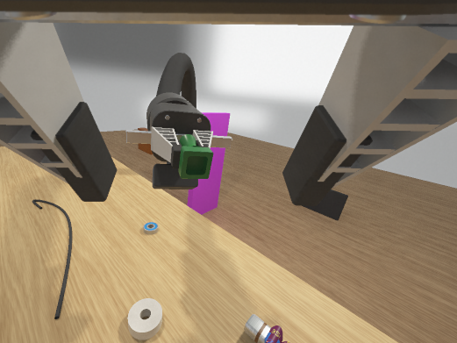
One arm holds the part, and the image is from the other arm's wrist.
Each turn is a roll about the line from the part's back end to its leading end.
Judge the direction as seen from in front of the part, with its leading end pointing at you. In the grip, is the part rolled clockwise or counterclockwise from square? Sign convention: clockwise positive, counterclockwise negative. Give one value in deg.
0.7
